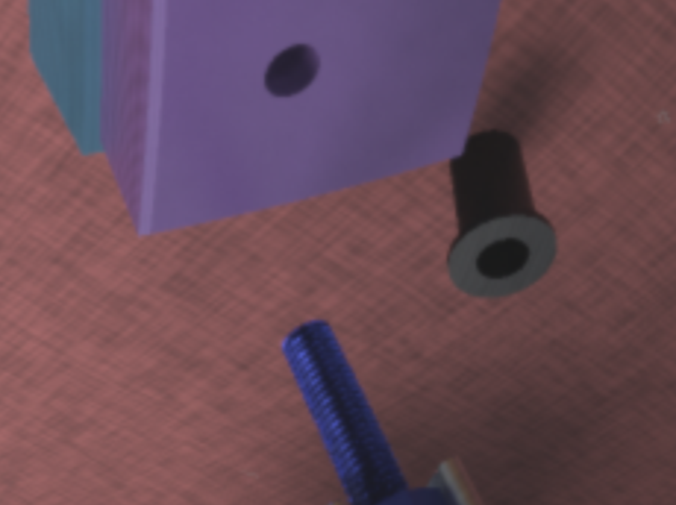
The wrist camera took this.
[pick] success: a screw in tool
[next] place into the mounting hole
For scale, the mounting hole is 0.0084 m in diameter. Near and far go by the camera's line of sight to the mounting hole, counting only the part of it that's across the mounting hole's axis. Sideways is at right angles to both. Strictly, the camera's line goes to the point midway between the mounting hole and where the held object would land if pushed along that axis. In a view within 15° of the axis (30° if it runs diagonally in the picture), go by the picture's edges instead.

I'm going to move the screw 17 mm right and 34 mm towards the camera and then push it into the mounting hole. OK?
Yes. It's already straight, so go ahead.
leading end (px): (305, 336)
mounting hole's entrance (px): (292, 71)
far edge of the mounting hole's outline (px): (303, 90)
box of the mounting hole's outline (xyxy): [264, 44, 320, 97]
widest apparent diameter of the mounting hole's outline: 64 px
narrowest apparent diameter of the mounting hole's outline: 44 px
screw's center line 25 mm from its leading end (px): (369, 472)
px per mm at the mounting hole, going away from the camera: 5.3
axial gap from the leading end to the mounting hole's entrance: 15 mm
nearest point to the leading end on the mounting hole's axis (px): (342, 139)
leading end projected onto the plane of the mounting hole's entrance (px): (270, 266)
